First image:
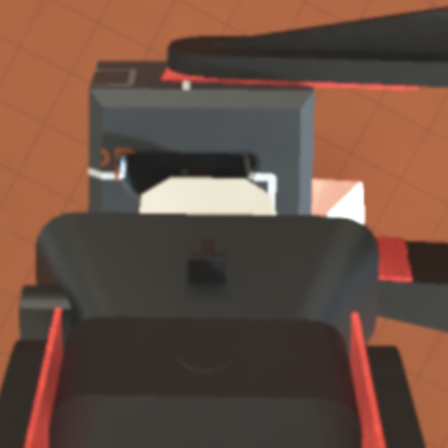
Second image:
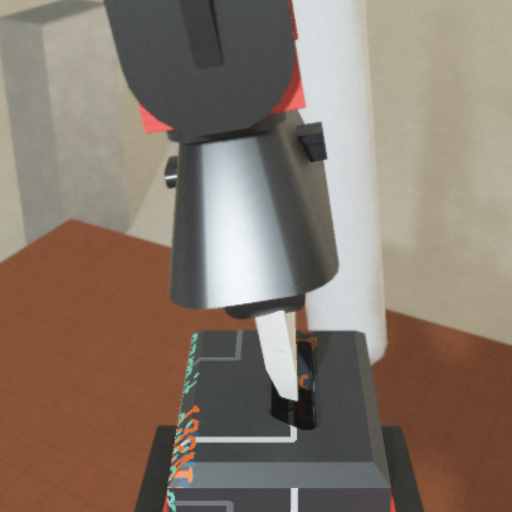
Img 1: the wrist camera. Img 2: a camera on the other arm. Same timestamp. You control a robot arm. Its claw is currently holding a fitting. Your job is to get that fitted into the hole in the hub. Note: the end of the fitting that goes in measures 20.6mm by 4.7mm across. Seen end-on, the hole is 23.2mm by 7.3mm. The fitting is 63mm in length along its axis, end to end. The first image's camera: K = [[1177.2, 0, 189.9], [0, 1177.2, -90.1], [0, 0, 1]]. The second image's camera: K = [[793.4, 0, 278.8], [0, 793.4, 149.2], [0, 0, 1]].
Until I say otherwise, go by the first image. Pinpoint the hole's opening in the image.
(185, 175)
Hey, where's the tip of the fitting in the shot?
(207, 186)
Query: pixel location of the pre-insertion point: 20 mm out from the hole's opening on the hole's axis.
(186, 217)
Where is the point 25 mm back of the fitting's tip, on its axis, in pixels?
(206, 269)
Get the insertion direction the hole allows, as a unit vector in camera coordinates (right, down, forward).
[-0.01, -0.08, 1.00]
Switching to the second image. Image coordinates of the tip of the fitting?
(288, 376)
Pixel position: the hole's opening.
(292, 378)
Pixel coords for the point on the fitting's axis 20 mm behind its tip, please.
(267, 270)
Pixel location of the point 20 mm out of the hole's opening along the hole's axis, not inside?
(293, 276)
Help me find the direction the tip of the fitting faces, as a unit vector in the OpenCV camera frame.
[0.17, 0.92, 0.35]
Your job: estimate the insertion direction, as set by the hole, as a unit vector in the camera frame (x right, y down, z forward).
[0.00, 0.92, 0.38]
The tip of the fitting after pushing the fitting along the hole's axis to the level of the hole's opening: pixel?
(288, 392)
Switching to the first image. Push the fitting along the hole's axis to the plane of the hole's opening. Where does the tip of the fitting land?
(207, 180)
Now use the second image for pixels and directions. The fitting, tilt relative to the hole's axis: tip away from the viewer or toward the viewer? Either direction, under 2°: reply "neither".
neither
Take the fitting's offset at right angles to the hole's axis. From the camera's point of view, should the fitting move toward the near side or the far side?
Toward the far side.
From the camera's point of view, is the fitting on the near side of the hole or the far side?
The near side.
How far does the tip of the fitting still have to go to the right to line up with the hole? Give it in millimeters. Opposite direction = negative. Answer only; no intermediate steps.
0.7
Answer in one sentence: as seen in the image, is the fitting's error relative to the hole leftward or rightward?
Its error is leftward.
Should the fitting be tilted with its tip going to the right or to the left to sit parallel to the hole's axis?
Left
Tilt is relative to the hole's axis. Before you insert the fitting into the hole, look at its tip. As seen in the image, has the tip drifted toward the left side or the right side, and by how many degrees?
The right side, 9.7 degrees
